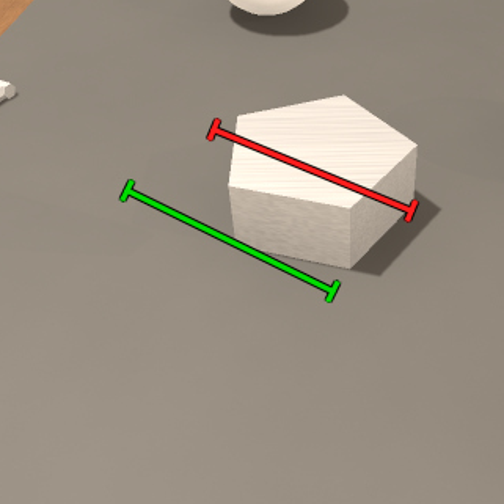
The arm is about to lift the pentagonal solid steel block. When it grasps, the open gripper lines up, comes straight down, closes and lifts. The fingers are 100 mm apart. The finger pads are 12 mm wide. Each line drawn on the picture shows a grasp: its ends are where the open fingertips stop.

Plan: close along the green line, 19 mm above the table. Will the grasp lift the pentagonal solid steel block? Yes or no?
No
